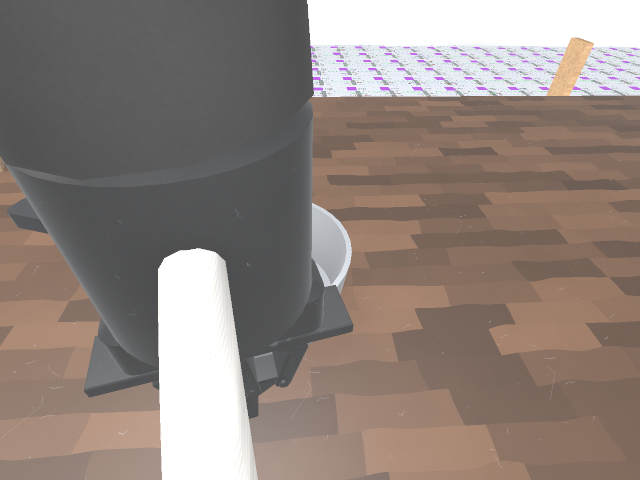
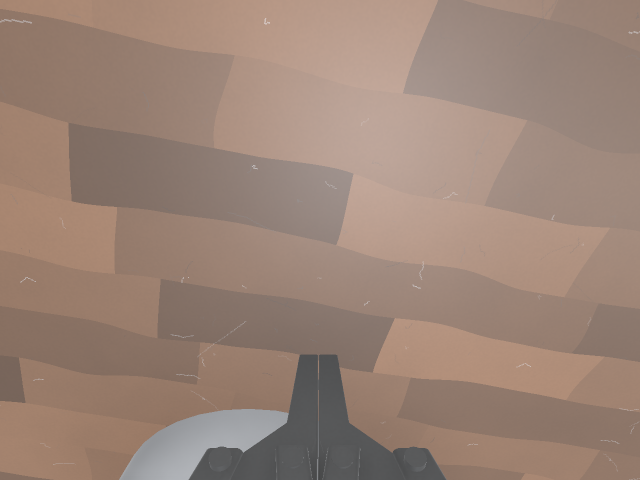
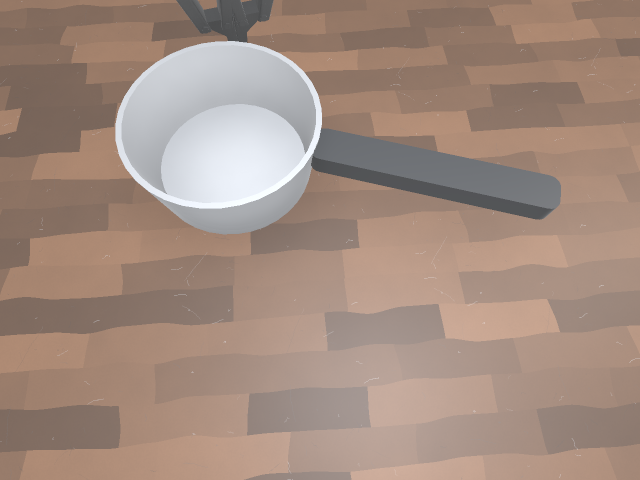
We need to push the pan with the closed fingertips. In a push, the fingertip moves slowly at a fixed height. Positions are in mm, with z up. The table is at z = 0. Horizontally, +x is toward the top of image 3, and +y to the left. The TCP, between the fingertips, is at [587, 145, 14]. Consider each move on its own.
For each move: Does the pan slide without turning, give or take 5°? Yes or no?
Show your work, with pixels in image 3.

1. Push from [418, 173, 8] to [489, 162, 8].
Center of mass: [246, 151]
Path: [175, 267] to [205, 167]
Looking along the push, its line passes 28 mm left of the center of mass.
Pushing on the left turns it clockwise.
Answer: No

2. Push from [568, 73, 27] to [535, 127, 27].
Center of mass: [246, 151]
Path: [335, 58] to [257, 95]
Looking along the push, its line passes 32 mm right of the center of mass.
Pushing on the right turns it counterclockwise.
Answer: No

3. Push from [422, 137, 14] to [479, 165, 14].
Center of mass: [246, 151]
Path: [233, 258] to [197, 176]
Looking along the push, its line passes 35 mm left of the center of mass.
Pushing on the left turns it clockwise.
Answer: No

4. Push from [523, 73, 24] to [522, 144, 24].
Center of mass: [246, 151]
Path: [336, 112] to [232, 113]
Looking along the push, its line passes 28 mm right of the center of mass.
Pushing on the right turns it counterclockwise.
Answer: No

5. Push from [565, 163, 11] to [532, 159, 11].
Center of mass: [246, 151]
Path: [214, 77] to [214, 114]
Looking along the push, its line passes 22 mm right of the center of mass.
Pushing on the right turns it counterclockwise.
Answer: No
